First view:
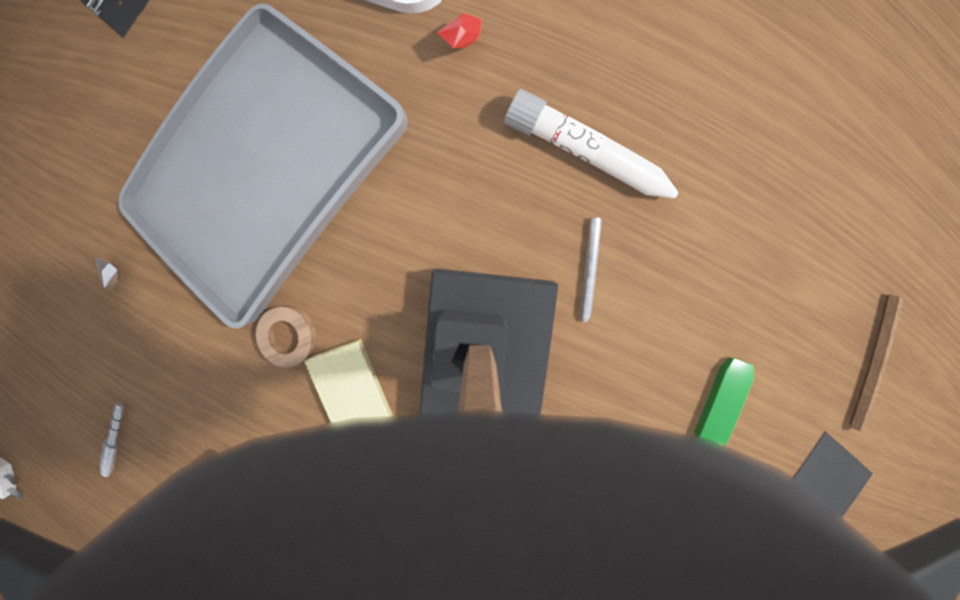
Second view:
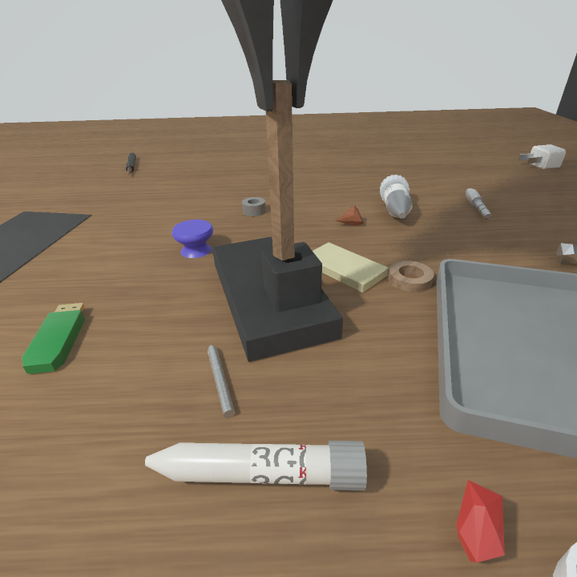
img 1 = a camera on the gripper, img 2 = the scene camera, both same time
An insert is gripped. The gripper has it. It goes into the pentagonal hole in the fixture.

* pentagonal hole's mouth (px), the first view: (468, 358)
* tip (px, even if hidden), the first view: (480, 358)
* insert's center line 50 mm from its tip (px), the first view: (480, 407)
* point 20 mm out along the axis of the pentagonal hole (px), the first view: (467, 374)
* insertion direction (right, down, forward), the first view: [0.00, -0.13, 0.99]
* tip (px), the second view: (284, 255)
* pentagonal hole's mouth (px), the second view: (290, 256)
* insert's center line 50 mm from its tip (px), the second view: (281, 157)
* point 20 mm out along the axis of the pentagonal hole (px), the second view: (290, 221)
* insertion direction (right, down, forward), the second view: [0.02, 0.82, 0.57]
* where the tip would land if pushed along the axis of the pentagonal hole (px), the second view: (284, 258)
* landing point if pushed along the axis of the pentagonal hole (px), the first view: (480, 356)
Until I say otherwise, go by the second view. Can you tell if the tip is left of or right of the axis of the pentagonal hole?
left
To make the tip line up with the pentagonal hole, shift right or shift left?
right
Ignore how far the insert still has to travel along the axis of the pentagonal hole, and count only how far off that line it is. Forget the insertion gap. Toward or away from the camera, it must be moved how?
Away from the camera
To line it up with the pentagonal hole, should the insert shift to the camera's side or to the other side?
the other side
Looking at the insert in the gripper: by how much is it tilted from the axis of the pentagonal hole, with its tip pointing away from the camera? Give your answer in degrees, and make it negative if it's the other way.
0
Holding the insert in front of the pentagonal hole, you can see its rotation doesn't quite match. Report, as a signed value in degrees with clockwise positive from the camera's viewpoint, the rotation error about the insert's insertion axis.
-6 degrees
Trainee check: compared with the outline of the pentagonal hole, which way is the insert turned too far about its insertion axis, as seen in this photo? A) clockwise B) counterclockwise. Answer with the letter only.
B
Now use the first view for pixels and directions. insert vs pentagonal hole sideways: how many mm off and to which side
4.0 mm, right
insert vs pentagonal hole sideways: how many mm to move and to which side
4.0 mm, left
